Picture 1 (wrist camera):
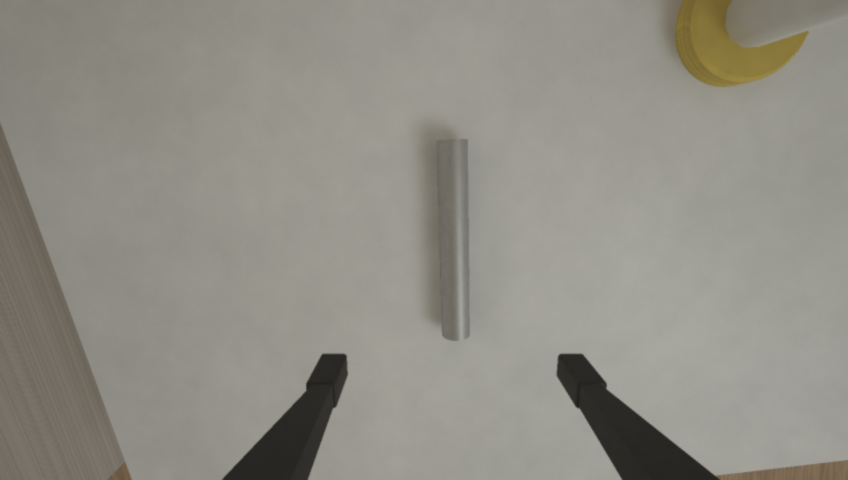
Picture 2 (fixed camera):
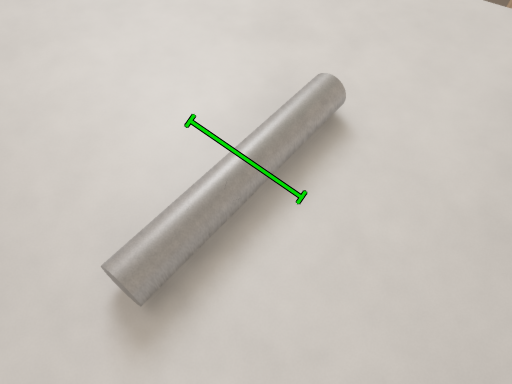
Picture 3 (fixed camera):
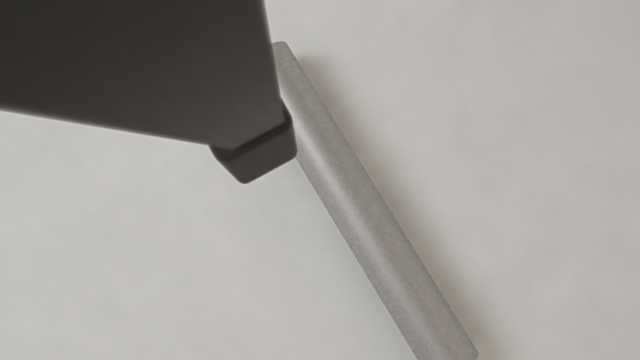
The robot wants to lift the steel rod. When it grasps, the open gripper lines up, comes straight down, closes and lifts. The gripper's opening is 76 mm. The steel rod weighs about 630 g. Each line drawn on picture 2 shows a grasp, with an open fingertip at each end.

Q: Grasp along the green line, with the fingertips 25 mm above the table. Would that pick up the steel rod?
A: No.
